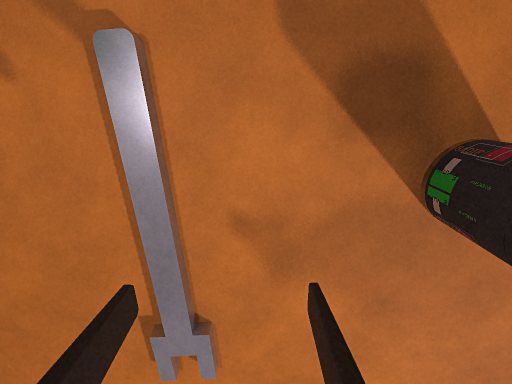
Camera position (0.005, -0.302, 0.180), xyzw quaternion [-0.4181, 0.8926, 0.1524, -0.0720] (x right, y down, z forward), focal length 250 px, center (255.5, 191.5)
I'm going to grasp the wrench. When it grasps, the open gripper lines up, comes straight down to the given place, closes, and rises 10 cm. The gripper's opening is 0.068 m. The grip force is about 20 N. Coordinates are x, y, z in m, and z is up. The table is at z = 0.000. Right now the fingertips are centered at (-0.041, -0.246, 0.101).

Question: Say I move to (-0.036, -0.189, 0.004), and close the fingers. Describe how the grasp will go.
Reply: It's held firmly, and lifts cleanly.

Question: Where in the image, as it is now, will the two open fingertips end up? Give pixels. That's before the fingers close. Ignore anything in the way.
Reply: (137, 242) and (222, 241)

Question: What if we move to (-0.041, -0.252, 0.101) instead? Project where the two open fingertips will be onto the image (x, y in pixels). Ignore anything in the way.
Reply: (146, 290) and (320, 288)
